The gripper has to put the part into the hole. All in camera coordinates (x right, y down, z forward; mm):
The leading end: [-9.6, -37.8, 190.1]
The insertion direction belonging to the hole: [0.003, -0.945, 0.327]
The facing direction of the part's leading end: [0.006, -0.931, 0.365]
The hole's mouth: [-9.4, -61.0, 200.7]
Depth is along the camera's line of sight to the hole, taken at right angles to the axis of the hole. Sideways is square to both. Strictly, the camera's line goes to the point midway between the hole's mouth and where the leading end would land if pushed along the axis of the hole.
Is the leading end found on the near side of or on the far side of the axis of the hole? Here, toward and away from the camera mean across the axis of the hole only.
near side
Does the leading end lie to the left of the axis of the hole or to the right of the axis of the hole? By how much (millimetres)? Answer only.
0.3 mm left
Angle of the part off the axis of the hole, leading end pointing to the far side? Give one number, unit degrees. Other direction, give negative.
2.3
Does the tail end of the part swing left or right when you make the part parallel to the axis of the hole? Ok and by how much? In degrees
0.4° right
